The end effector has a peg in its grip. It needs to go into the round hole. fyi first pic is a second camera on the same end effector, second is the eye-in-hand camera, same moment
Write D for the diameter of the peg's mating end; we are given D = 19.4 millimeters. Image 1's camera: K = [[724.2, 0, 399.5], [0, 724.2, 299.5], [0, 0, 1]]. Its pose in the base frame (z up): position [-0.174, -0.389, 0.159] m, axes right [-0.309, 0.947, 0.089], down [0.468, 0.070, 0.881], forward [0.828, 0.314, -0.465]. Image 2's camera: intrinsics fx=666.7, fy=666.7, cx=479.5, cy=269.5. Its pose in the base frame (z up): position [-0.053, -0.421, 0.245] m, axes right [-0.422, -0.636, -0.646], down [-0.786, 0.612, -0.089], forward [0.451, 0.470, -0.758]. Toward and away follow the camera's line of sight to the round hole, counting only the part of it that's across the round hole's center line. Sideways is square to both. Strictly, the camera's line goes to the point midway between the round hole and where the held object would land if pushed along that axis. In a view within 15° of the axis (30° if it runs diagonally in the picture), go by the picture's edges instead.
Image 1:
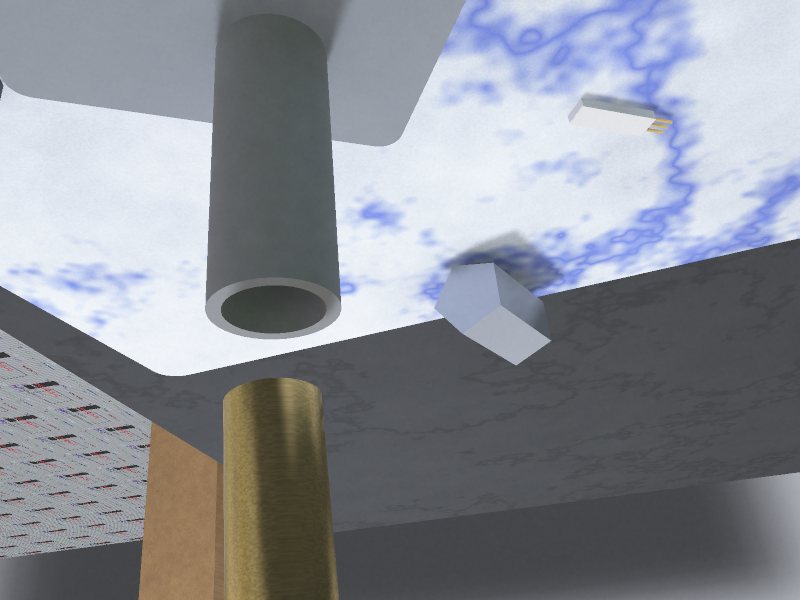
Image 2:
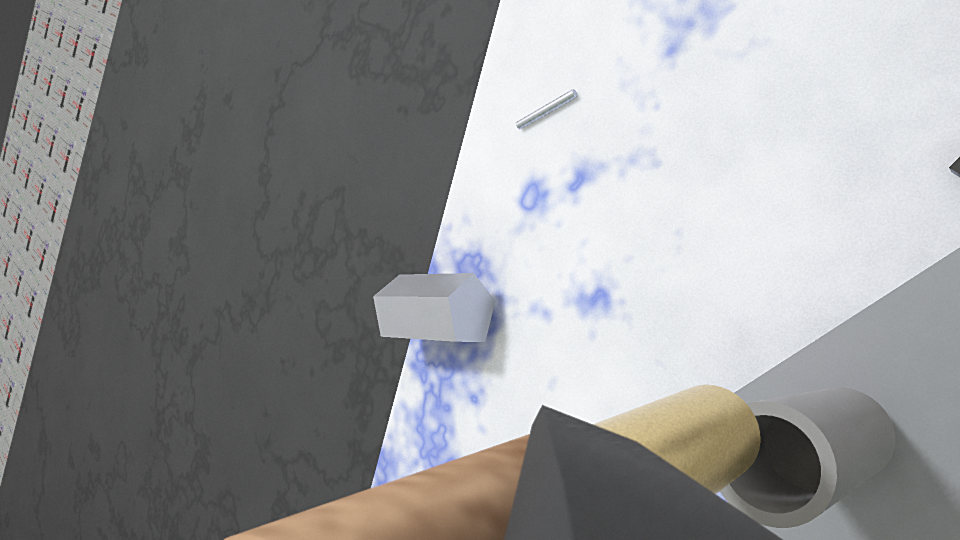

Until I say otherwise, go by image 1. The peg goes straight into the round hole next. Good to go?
No. Tilt the peg's tail end 5° away from the camera, pivoting on its tip. Move the peg 10.0 mm toward the camera. Then slide it straight in.
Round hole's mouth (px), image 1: (274, 310)
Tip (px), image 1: (273, 400)
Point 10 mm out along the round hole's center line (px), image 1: (274, 357)
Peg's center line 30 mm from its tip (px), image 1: (280, 554)
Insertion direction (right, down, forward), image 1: [-0.09, -0.88, 0.46]
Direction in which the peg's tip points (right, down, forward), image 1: [-0.14, -0.83, 0.53]
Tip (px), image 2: (711, 431)
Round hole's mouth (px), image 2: (769, 463)
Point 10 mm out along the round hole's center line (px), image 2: (753, 470)
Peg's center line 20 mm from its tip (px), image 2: (673, 452)
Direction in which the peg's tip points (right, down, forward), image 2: [0.62, 0.00, 0.79]
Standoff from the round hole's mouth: 14.9 mm
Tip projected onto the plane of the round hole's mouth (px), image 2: (736, 425)
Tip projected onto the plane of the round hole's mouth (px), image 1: (272, 333)
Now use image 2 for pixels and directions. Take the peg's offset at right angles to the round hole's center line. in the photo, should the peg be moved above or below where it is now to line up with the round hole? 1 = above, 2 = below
2
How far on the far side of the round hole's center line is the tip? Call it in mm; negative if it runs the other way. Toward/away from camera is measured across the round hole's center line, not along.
3.2
